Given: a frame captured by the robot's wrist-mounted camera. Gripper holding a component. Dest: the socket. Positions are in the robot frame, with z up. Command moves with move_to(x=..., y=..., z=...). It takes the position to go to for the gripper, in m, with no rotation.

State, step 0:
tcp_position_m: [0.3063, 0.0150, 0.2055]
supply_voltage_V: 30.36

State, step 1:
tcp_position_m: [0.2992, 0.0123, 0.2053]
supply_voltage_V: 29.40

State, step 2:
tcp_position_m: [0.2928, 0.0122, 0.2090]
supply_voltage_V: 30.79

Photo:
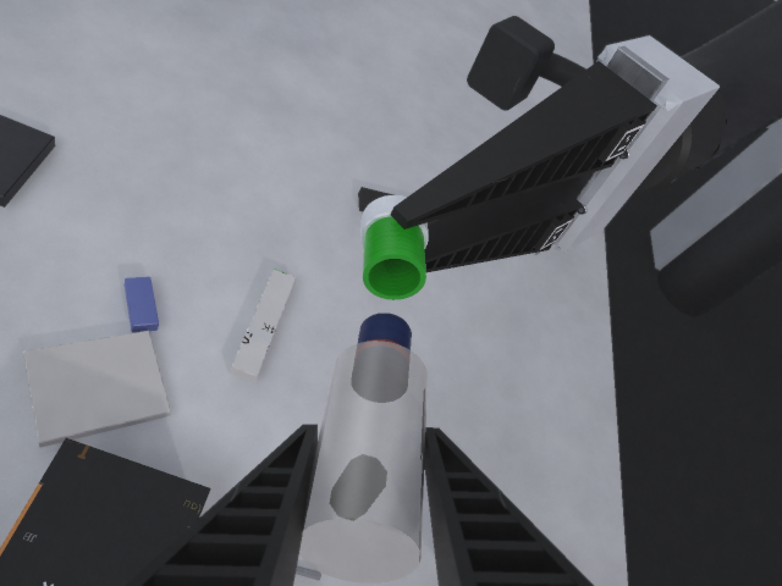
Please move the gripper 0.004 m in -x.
move_to(x=0.2888, y=0.0122, z=0.2090)

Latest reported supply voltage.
30.79 V
